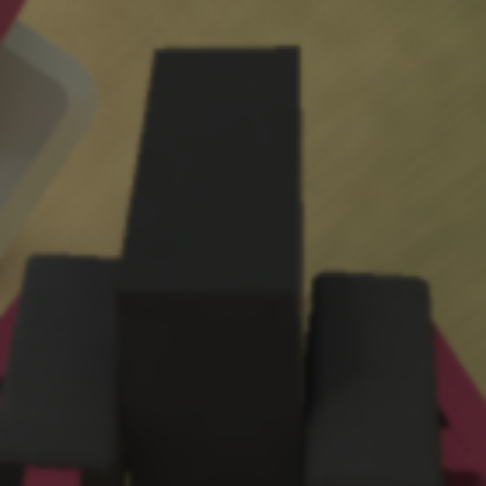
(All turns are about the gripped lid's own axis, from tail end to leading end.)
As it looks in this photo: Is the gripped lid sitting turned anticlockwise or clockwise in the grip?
anticlockwise

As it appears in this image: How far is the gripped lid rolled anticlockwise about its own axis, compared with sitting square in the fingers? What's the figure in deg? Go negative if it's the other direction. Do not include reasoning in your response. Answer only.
4

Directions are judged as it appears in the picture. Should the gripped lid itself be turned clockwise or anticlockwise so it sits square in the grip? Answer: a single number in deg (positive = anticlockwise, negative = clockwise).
-4

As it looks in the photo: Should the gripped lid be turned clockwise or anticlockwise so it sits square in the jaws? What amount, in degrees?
clockwise, 4 degrees
